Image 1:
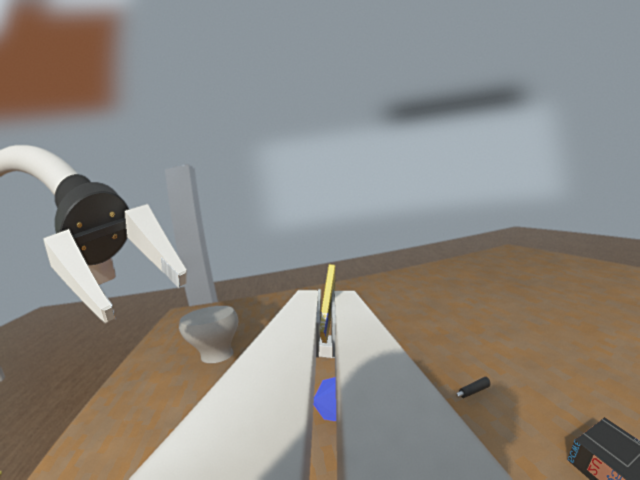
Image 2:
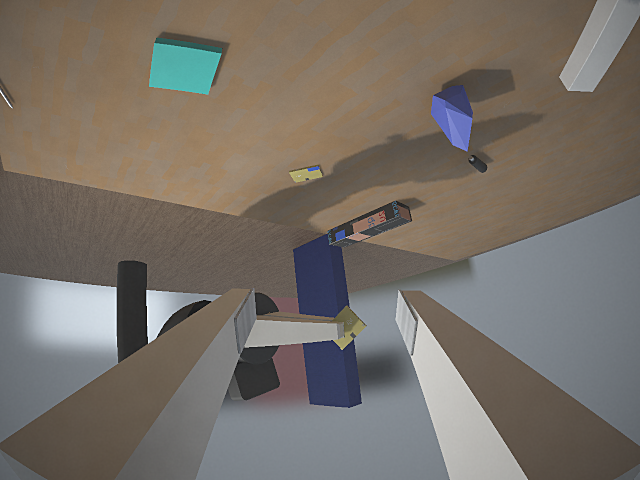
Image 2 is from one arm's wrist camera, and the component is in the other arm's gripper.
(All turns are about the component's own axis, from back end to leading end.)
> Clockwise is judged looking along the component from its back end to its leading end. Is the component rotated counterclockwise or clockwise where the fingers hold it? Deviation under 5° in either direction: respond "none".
Clockwise
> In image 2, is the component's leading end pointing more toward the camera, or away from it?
Toward
